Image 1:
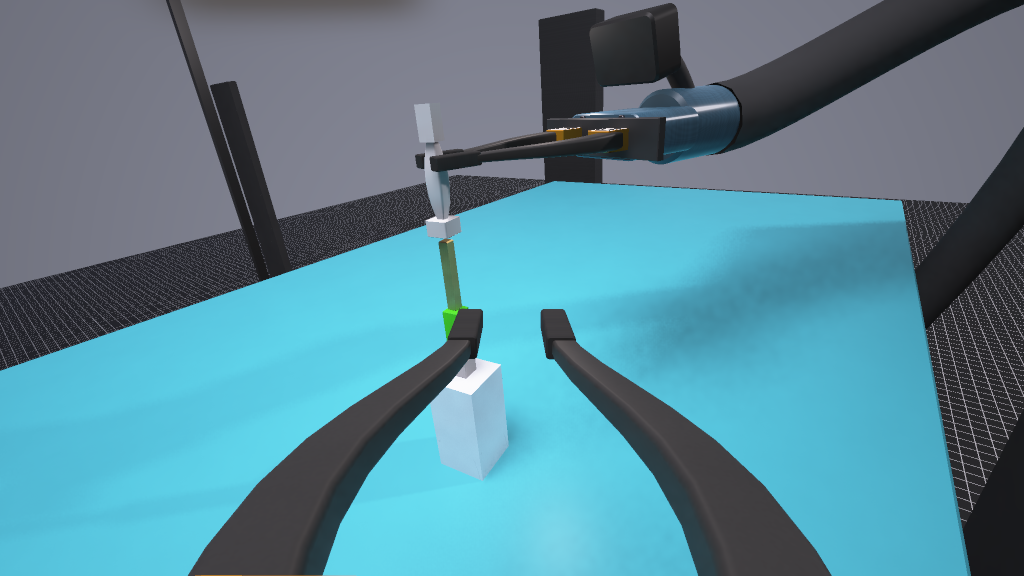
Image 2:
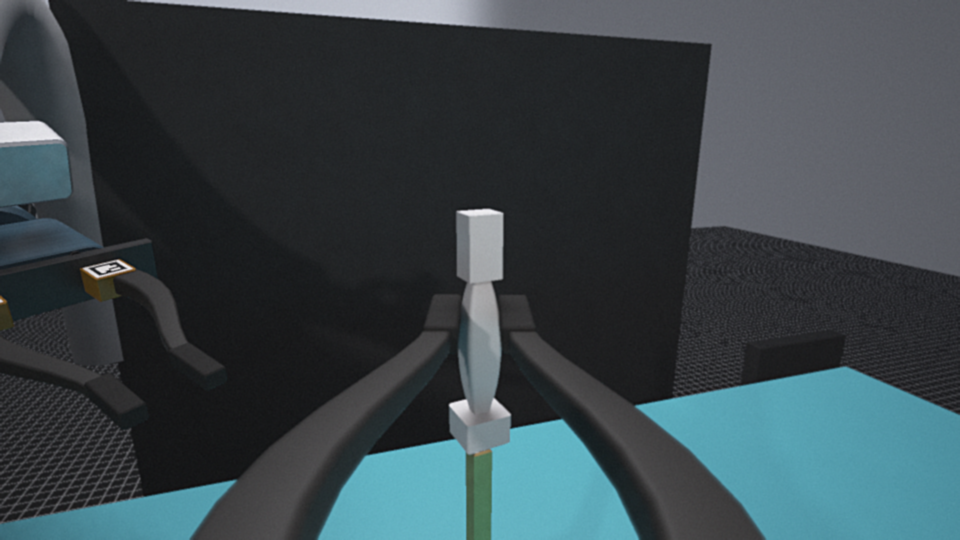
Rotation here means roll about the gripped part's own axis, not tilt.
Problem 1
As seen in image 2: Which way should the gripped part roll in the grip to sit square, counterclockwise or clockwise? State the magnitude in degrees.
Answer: 26.4° clockwise

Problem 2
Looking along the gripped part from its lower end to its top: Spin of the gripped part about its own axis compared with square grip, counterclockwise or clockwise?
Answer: Clockwise
